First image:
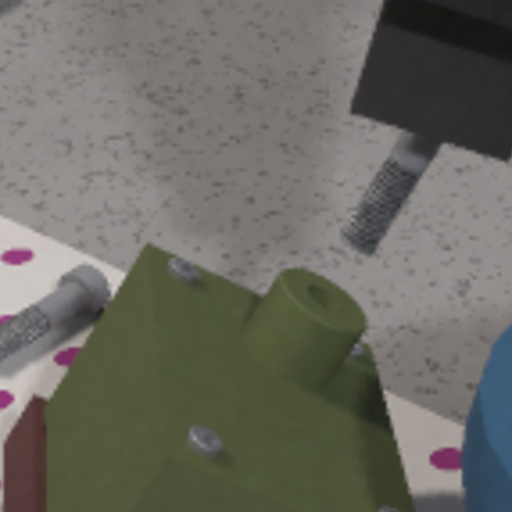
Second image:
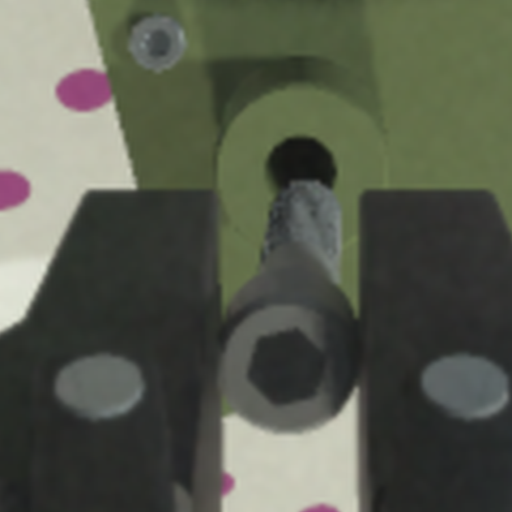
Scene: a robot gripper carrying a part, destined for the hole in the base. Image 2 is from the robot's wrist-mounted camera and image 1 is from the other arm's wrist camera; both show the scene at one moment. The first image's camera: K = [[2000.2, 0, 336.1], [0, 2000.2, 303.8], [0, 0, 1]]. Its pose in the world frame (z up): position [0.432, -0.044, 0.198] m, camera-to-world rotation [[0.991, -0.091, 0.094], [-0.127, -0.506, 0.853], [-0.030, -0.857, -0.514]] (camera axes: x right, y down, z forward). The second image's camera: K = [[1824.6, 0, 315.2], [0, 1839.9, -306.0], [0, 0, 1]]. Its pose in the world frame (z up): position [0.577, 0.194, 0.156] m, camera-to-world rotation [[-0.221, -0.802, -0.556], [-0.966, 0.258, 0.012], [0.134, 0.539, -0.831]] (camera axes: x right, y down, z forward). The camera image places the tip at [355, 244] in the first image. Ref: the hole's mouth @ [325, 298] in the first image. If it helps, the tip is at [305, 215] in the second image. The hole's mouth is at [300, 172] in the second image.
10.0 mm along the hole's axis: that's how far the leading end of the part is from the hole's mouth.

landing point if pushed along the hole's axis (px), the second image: [307, 181]
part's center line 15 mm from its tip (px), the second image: [297, 283]
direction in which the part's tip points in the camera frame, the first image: [-0.50, 0.79, 0.36]
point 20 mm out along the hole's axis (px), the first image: [397, 191]

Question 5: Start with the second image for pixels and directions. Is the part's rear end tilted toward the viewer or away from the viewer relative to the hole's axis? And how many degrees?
2 degrees away

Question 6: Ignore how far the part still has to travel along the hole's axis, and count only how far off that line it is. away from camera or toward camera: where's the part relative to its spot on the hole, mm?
away from camera, 0.7 mm
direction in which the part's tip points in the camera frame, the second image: [0.04, -0.04, 1.00]
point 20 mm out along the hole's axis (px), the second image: [295, 244]
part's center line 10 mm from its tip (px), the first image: [391, 188]
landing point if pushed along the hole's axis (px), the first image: [320, 297]
